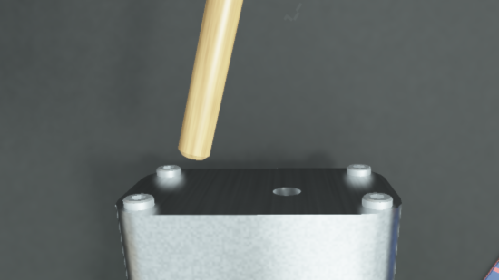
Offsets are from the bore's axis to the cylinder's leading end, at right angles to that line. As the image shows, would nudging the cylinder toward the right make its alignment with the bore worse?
No
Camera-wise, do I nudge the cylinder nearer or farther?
farther
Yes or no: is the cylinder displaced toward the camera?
Yes
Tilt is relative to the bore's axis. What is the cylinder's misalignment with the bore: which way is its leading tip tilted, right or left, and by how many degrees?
Left, 16 degrees
